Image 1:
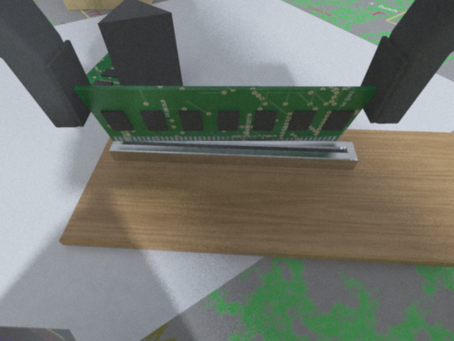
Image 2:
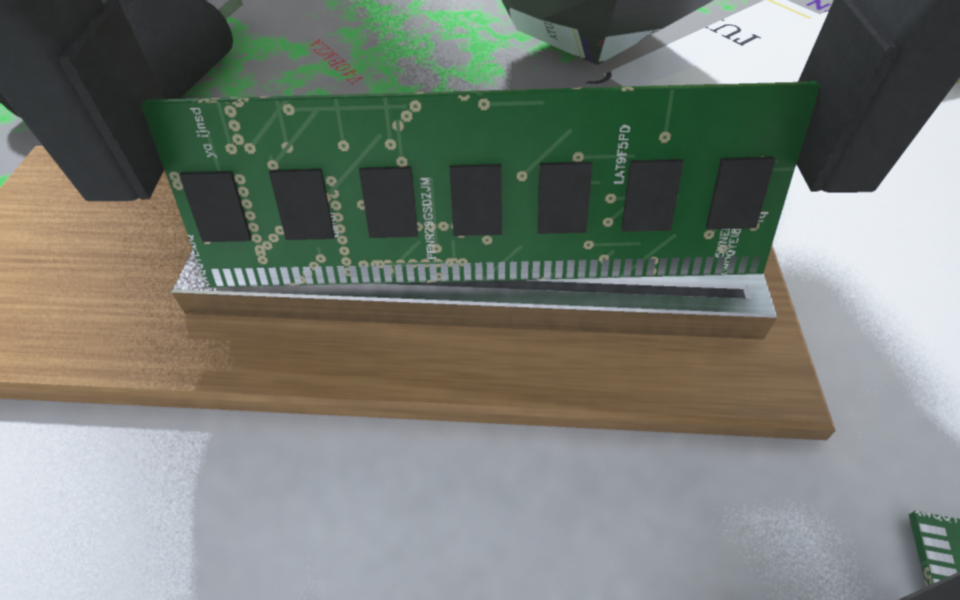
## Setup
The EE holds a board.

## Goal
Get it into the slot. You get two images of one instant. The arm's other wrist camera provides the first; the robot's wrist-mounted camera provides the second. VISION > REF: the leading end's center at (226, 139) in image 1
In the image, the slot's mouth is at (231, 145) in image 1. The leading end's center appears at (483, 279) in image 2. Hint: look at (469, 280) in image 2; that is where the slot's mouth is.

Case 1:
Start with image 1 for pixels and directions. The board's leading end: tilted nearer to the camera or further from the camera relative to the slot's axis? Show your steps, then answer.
If it were straight, the board would be seen about 46° from end-on
It's seen about 31° from end-on
Its back end leans 46 - 31 = 15° nearer to the camera, so its leading end points further from the camera
So: Further
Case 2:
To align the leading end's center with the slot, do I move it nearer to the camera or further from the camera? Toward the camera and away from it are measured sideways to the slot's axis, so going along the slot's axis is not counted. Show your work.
Image 1: leading end at (226, 139), slot at (231, 145)
Image 2: leading end at (483, 279), slot at (469, 280)
Let g be the gap along the axis, d the offset away from image 1's camera, and s the offset to the right in image 1
s ≈ -2.5 mm
In image 1 it looks 2.6 mm out along the axis: 0.7 g + 0.71 d + 0.01 s = 2.6
In image 2 it looks 0.1 mm out along the axis: 0.65 g - 0.76 d + 0.03 s = 0.1
Solving: g = 2.1 mm, d = 1.6 mm
So: Nearer
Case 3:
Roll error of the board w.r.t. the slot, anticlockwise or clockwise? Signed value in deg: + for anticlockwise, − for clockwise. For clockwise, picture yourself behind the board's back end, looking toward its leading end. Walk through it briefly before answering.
Across its leading end, its midline runs from (119, 139) to (331, 139)
Matched to the slot, that would run from (120, 133) to (332, 145)
So it's rolled about 4° anticlockwise
So: 4
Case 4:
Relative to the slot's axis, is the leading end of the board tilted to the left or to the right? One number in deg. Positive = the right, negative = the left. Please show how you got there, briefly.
Leading end at (226, 139)
30 mm back along its center line: (226, 93)
If it were straight, that would be at (225, 78)
The difference has a component of 1.7 px to the right
At about 2.91 px/mm, that's 1.7 / 2.91 = 0.6 mm
Its back end leans asin(0.6 / 30) = 1° that way, so its leading end points to the left
So: -1
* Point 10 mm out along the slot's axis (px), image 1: (231, 128)
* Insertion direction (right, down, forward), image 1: [0.01, 0.63, 0.78]
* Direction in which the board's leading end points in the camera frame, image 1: [-0.01, 0.41, 0.91]
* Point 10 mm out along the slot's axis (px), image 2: (468, 241)
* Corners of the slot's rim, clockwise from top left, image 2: (216, 265), (733, 285), (735, 295), (212, 274)
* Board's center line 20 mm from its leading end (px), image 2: (480, 174)
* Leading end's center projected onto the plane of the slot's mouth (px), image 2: (483, 286)
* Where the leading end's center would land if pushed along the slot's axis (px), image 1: (226, 143)
